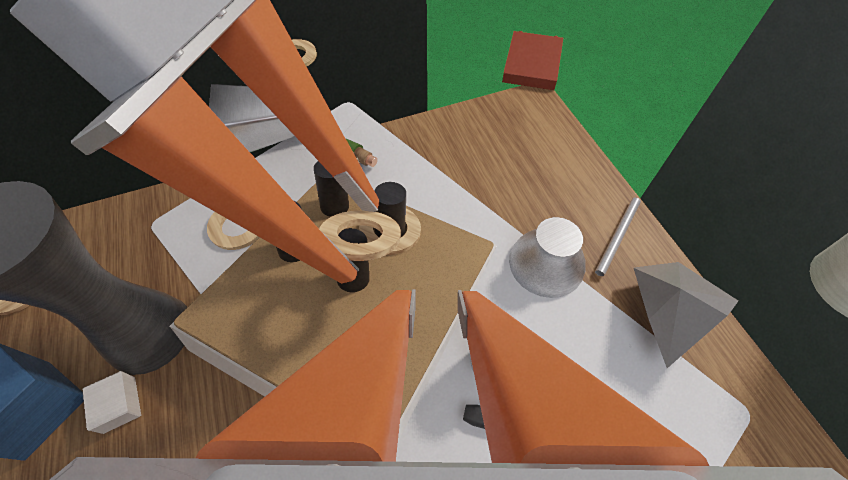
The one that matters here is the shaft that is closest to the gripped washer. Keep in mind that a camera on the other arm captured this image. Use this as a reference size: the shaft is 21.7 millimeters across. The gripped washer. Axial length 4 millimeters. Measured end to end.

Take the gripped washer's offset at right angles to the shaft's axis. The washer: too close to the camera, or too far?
Too close
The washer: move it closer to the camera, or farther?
Farther
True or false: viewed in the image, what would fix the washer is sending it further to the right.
False
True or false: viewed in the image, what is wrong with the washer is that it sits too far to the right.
True
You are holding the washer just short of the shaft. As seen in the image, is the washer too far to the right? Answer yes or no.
Yes
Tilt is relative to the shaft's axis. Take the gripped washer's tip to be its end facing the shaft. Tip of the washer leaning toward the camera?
Yes
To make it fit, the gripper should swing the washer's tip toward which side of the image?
Right
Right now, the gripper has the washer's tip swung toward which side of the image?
Left
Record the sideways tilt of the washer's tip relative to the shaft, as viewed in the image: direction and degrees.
Left, 3°
